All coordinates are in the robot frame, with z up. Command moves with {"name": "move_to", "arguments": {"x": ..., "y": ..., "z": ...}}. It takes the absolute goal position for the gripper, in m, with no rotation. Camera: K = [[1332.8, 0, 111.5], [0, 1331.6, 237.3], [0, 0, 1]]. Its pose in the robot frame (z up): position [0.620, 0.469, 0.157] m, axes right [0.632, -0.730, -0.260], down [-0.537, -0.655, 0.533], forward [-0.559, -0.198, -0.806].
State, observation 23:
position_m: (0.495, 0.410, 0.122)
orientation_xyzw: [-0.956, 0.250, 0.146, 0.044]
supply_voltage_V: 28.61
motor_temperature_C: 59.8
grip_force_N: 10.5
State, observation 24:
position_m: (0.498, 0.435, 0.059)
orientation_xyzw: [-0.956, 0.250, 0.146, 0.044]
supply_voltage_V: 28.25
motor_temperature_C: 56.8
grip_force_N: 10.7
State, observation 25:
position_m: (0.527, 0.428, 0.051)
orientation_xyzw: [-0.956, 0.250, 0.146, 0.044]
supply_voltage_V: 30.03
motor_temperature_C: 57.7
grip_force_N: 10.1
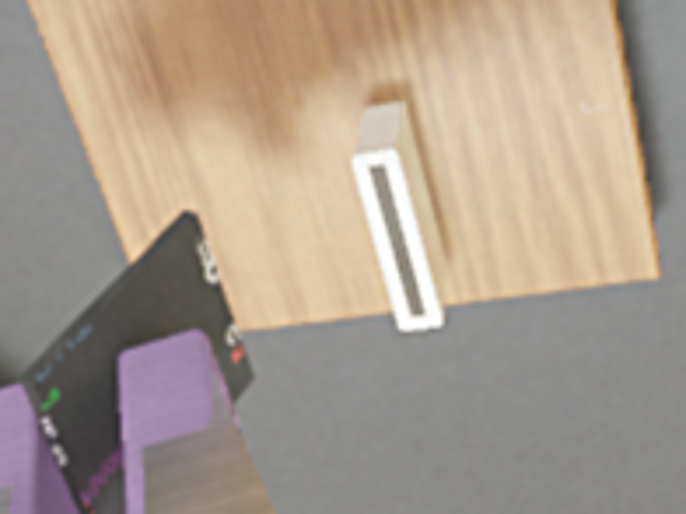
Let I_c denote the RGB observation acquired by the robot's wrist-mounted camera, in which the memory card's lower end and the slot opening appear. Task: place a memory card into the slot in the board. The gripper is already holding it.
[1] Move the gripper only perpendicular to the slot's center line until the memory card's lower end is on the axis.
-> {"name": "move_to", "arguments": {"x": 0.536, "y": 0.410, "z": 0.051}}

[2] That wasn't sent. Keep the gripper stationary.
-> {"name": "move_to", "arguments": {"x": 0.527, "y": 0.428, "z": 0.051}}

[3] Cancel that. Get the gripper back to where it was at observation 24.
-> {"name": "move_to", "arguments": {"x": 0.498, "y": 0.435, "z": 0.059}}

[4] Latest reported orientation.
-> [-0.956, 0.250, 0.146, 0.044]
